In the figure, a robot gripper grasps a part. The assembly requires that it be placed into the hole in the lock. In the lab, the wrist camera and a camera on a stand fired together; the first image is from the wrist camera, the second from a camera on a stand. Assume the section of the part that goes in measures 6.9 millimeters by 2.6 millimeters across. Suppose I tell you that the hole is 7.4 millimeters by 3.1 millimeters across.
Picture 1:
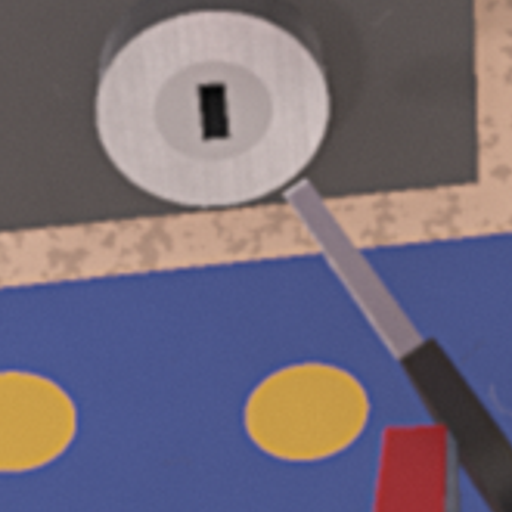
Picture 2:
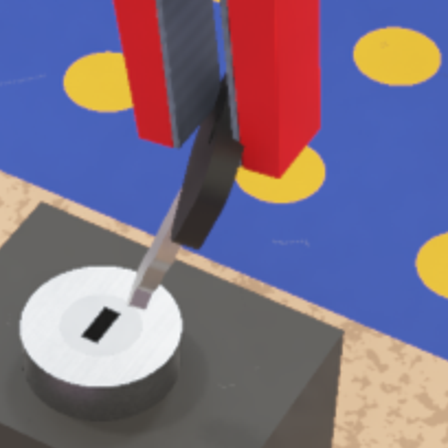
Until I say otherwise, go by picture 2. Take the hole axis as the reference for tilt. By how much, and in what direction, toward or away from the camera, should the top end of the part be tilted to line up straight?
16° away from the camera
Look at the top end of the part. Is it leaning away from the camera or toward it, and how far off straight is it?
Toward the camera, 16 degrees
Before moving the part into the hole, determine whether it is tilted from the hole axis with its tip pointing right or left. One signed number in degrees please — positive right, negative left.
-14
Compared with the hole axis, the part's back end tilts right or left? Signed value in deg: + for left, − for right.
-14
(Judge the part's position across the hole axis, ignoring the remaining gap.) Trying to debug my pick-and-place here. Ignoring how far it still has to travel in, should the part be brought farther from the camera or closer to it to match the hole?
Farther
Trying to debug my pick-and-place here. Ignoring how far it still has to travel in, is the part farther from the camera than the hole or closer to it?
Closer
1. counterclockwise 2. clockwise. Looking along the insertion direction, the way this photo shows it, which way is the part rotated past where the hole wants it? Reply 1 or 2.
1
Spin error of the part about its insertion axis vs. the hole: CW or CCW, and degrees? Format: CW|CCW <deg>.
CCW 20
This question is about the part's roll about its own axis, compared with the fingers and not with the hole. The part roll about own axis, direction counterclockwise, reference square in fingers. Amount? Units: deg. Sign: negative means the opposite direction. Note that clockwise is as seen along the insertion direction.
18
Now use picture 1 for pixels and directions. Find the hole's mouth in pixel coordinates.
(213, 111)
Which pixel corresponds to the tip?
(297, 192)
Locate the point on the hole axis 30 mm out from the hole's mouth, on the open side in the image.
(216, 273)
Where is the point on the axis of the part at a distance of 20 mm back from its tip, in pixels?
(380, 308)
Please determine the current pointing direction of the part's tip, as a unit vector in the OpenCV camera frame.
[-0.52, -0.48, 0.71]
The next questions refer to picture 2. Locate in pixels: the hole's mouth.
(101, 325)
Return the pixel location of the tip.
(136, 302)
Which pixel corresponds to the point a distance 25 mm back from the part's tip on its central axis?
(179, 221)
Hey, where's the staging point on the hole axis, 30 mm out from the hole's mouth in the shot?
(96, 184)
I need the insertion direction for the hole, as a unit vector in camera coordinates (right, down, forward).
[-0.02, 0.64, 0.77]
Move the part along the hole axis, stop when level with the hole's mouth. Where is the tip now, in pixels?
(136, 359)
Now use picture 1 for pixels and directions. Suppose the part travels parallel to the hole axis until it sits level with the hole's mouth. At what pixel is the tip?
(292, 128)
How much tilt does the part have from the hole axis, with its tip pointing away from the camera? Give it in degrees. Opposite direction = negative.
-6
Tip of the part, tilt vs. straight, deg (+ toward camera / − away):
6°
